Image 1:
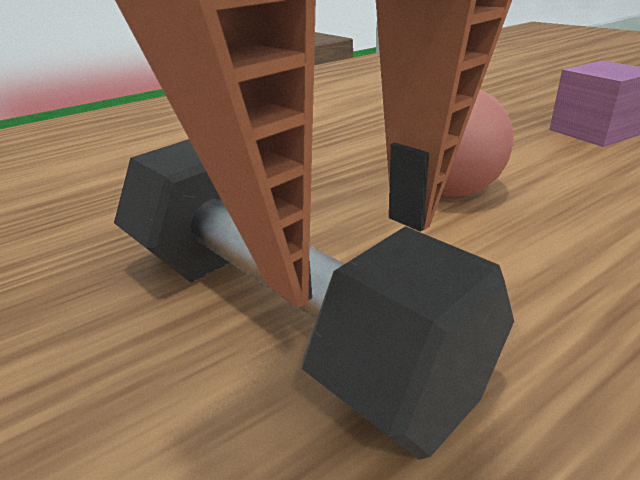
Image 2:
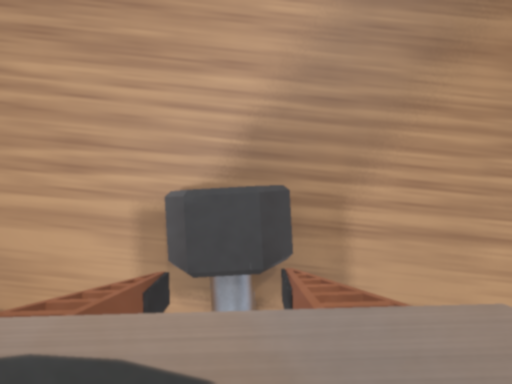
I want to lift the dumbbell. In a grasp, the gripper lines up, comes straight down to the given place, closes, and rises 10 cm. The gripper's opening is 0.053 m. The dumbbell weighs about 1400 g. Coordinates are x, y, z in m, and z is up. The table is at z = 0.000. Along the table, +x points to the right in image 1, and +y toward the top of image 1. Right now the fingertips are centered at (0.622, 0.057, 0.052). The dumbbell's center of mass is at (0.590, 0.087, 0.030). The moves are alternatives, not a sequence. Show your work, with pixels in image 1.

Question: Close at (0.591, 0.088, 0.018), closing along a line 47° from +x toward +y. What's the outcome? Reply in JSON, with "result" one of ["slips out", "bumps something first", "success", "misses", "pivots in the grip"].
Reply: Open fingertips: (233, 310) and (322, 254)
Their height above the table: 0.018 m
Way in: clear.
The fingers overlap it by 0.023 m from their tips.
Width at the pads: 0.024 m
Once gripped, the pads press on it head-on.
Weight: about 1400 g
Center of mass: (277, 260), 0.001 m horizontally from the middle of where it's gripped
The pads can hold that.
Answer: {"result": "success"}

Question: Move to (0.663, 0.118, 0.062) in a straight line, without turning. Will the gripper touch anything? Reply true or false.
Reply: Path of the gripper's tip: (355, 254) to (439, 153)
Height above the table: 0.052 m to 0.062 m
Nothing is in the way.
Answer: false
